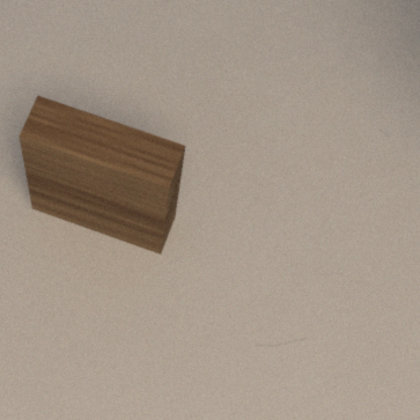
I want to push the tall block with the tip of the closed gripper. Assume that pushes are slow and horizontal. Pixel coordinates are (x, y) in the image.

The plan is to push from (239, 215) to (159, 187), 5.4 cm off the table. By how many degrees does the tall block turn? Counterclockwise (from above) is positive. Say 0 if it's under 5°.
0
